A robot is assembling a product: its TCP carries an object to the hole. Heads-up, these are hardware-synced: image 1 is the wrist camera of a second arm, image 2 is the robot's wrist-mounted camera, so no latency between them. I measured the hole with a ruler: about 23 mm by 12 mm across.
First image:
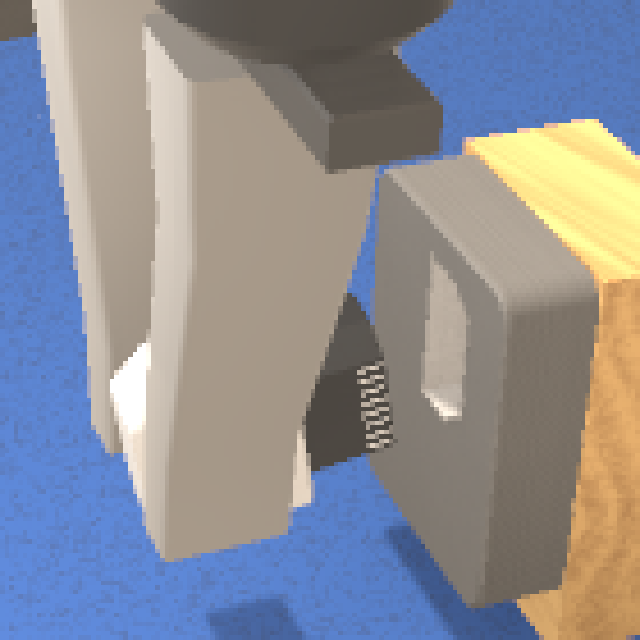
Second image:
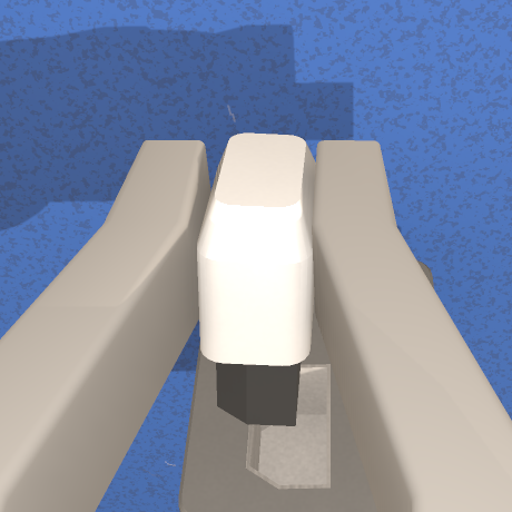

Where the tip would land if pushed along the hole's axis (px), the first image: (456, 360)
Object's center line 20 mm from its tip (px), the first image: (240, 420)
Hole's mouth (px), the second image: (290, 423)
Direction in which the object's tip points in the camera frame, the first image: [0.94, -0.30, 0.18]
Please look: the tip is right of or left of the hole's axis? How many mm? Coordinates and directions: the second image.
4 mm left
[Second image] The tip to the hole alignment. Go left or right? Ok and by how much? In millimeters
4 mm right
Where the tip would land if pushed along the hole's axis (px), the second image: (267, 424)
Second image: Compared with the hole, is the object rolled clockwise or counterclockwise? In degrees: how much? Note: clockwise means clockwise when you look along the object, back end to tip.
2° clockwise
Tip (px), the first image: (375, 377)
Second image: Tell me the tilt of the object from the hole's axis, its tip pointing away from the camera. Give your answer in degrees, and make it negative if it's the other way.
-10
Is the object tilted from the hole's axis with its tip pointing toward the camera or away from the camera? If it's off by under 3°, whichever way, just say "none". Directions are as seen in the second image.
Toward
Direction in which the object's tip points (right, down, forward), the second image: [-0.05, 0.87, 0.49]
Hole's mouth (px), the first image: (445, 347)
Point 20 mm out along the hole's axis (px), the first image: (317, 374)
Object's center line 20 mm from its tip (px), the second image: (262, 265)
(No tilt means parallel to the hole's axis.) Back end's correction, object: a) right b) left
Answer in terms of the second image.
b
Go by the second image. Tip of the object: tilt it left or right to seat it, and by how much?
Right by 4°
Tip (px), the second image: (261, 373)
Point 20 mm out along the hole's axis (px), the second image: (283, 340)
